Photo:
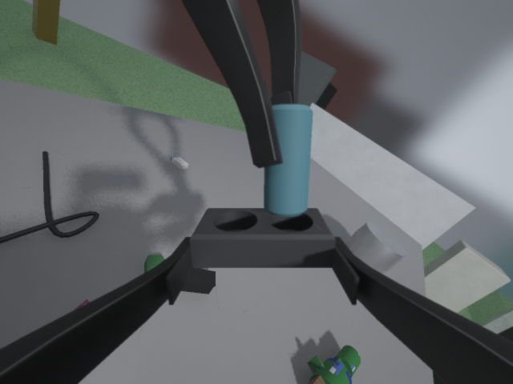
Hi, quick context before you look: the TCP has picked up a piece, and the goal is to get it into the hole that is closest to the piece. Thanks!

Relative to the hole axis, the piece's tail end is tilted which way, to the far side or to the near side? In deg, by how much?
Far side, 6°
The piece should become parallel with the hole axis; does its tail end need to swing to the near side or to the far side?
Near side
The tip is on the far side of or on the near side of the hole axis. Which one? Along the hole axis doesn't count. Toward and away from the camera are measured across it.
Far side
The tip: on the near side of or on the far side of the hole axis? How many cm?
Far side, 0.19 cm
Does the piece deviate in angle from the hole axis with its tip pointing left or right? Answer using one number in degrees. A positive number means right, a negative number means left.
0
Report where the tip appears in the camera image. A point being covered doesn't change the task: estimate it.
(285, 210)
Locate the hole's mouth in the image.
(290, 220)
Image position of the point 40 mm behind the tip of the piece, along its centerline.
(288, 123)
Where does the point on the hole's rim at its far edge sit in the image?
(290, 210)
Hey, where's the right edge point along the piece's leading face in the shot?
(302, 211)
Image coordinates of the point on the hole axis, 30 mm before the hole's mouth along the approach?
(293, 157)
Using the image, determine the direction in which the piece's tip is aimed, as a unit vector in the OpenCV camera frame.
[-0.01, 0.97, 0.23]
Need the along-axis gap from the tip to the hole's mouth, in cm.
0.40 cm
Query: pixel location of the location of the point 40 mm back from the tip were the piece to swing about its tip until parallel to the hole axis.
(288, 123)
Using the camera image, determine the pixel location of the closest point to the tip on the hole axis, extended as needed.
(291, 212)
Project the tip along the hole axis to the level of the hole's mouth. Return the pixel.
(284, 217)
